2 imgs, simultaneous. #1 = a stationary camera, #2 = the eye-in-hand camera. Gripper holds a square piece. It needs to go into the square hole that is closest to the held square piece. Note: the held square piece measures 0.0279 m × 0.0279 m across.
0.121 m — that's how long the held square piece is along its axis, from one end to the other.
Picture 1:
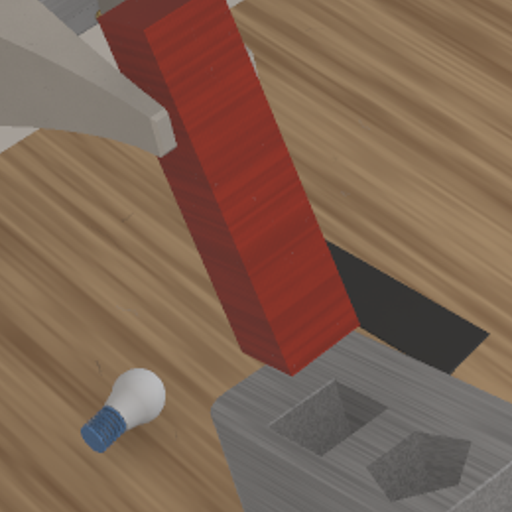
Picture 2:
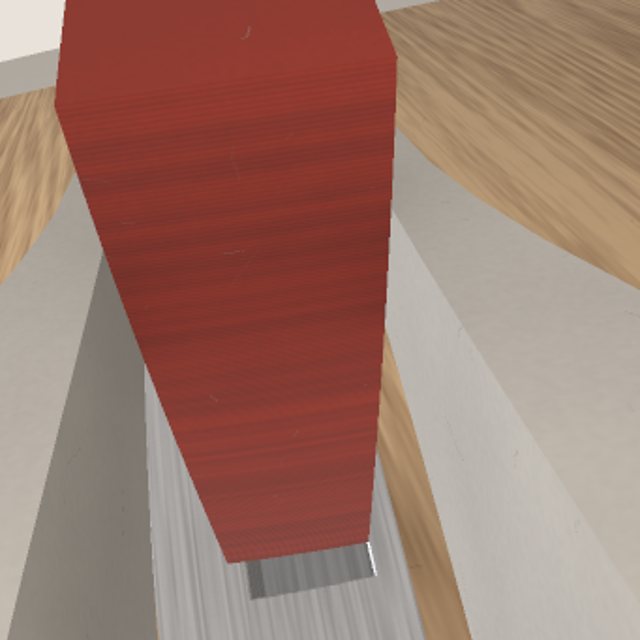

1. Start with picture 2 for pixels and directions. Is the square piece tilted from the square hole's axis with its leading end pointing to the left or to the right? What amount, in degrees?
3 deg left

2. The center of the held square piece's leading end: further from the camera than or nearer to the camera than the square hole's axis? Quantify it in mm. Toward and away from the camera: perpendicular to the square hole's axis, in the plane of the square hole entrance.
1 mm nearer

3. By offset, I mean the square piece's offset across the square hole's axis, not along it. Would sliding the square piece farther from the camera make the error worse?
No

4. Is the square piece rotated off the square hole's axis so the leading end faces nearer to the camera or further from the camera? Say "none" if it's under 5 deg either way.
none

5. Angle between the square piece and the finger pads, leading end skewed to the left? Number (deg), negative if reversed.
0
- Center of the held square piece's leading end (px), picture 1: (300, 338)
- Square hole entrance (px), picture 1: (327, 416)
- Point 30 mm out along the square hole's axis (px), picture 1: (301, 335)
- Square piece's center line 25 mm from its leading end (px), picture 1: (272, 272)
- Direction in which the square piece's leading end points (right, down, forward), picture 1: [0.36, 0.89, 0.28]
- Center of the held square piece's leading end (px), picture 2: (288, 491)
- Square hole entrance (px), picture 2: (302, 532)
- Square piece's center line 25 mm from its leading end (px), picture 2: (279, 441)
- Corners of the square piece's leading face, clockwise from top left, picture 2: (213, 441), (343, 421), (368, 542), (227, 563)
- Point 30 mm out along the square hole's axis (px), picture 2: (285, 482)
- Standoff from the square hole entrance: 28 mm
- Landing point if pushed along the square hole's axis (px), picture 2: (303, 537)
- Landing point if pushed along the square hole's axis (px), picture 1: (325, 414)
